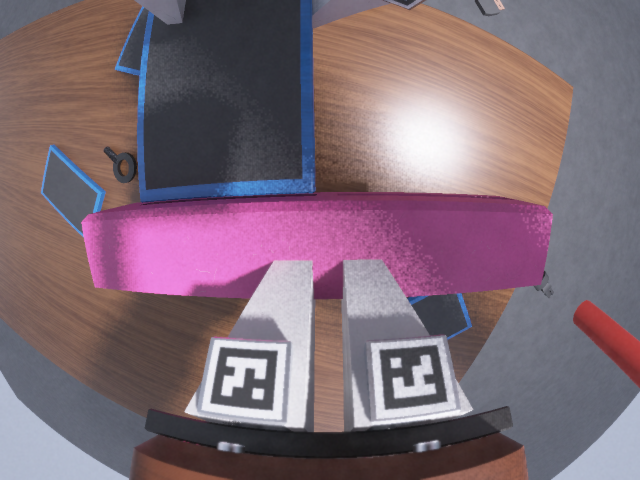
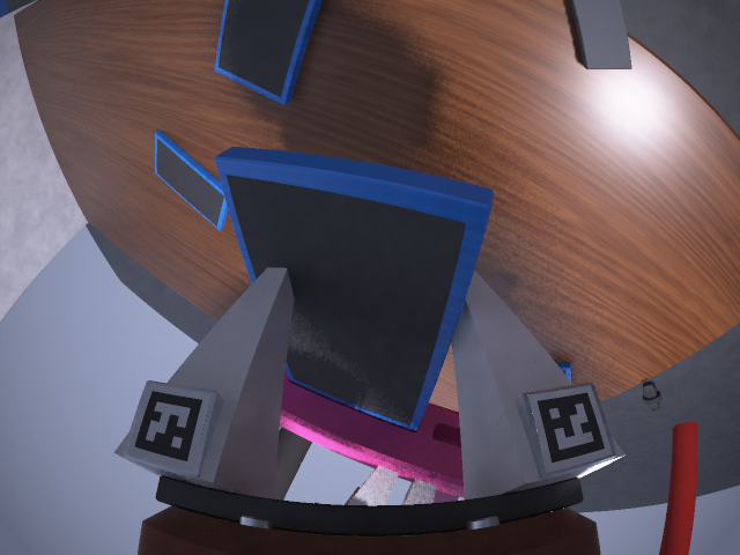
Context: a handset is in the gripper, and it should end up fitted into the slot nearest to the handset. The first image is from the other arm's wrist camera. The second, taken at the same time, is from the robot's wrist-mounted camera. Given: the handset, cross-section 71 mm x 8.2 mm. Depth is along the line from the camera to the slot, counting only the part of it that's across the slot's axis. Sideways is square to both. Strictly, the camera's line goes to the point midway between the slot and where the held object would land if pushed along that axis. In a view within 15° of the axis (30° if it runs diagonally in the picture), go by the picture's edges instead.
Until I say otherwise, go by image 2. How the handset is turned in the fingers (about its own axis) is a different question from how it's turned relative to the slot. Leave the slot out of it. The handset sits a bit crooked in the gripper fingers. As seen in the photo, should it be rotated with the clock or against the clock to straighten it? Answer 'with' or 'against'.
against

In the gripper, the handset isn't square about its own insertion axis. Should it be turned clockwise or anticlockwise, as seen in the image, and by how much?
anticlockwise, 23°
